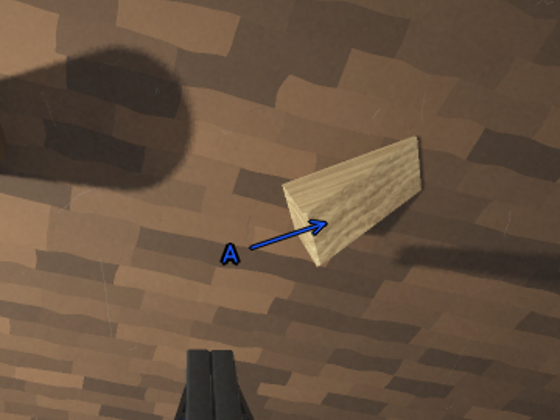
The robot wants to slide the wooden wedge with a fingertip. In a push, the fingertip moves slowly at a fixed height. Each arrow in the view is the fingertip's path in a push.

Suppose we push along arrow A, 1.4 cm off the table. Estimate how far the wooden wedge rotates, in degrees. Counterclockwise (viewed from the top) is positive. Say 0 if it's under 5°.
25
